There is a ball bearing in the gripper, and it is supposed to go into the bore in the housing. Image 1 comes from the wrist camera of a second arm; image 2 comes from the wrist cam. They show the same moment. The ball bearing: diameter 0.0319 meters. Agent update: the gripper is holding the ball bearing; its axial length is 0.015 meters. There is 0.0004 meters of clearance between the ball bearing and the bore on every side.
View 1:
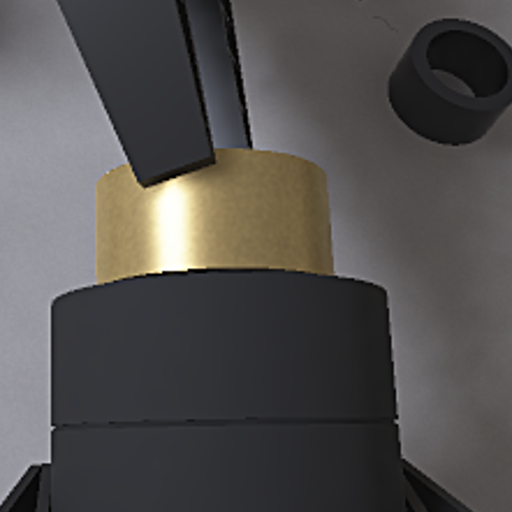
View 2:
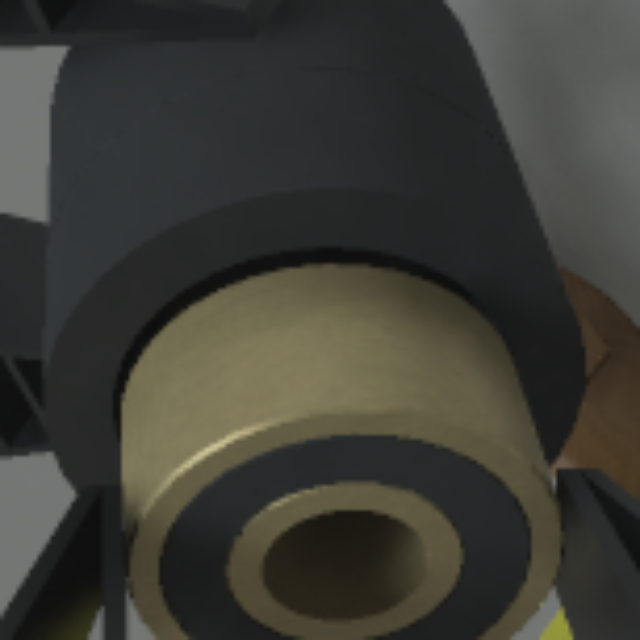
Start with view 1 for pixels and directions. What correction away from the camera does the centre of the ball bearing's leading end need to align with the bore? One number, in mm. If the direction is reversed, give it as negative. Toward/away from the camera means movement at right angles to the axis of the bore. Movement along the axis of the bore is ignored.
-0.2

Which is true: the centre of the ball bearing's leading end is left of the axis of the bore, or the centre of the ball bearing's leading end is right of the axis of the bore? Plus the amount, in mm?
Left, 0.2 mm
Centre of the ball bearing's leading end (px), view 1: [214, 290]
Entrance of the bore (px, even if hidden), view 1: [216, 303]
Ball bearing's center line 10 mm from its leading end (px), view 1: [211, 218]
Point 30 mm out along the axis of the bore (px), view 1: [207, 94]
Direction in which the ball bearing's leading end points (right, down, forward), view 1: [0.02, 0.97, -0.23]
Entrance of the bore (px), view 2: [313, 402]
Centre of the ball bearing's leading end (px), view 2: [318, 416]
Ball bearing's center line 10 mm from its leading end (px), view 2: [335, 514]
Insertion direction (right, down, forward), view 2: [-0.01, -0.53, 0.85]
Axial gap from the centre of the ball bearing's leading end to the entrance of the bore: 1.8 mm
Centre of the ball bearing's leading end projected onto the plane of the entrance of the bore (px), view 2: [316, 400]
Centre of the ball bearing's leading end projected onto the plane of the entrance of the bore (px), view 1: [214, 303]
